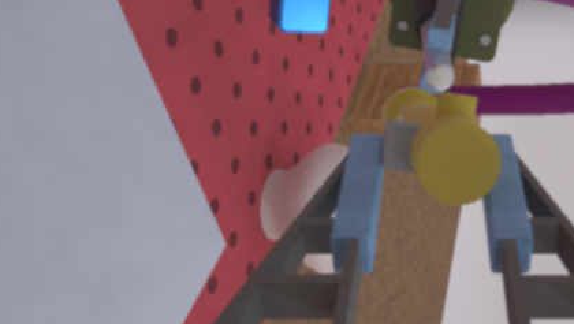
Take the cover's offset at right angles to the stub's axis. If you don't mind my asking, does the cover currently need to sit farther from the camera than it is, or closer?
closer
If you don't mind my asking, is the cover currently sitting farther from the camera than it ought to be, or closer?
farther
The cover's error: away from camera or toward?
Away from the camera.
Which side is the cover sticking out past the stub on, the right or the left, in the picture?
left
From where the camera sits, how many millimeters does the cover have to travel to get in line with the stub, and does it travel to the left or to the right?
10 mm, to the right
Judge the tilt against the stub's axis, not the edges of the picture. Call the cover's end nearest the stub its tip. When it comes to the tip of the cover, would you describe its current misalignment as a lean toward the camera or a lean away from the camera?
Away
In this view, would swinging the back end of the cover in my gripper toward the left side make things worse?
No
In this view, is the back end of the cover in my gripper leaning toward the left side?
No
